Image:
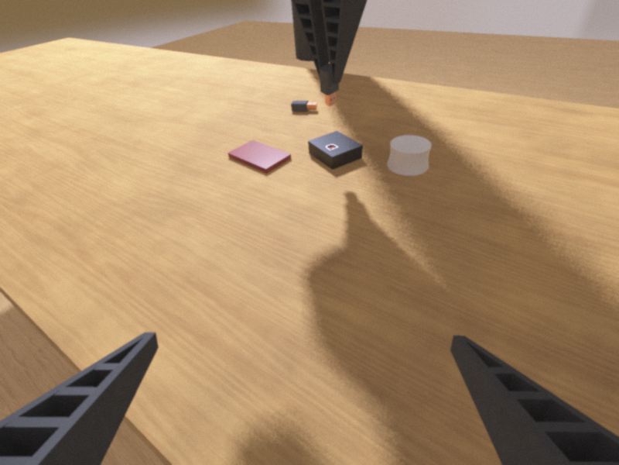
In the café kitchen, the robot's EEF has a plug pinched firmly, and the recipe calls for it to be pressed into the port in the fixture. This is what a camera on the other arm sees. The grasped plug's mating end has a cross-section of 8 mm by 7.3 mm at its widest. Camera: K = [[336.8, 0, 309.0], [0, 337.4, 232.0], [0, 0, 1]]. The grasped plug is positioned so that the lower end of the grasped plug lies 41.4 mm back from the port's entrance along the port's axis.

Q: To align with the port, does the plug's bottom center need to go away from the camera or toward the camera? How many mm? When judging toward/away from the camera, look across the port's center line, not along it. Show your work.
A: Bottom at (330, 103), port at (331, 146)
Gap along the axis ≈ 41.4 mm
Pushed straight in, it lands at (331, 146)
Its miss has a component of 0.0 px away from the camera
Scale that way ≈ 0.49 px/mm
Offset = 0.0 / 0.49 = 0.0 mm
Final answer: 0.0 mm
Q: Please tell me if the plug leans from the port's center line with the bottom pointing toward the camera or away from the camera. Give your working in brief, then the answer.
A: If it were straight, the plug would be seen about 70° from end-on
It's seen about 58° from end-on
Its upper end leans 70 - 58 = 12° toward the camera, so its bottom points away from the camera
Final answer: away
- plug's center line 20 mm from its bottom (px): (329, 81)
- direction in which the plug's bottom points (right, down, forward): [0.08, 0.60, 0.80]
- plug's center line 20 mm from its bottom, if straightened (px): (329, 79)
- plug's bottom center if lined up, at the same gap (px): (330, 103)
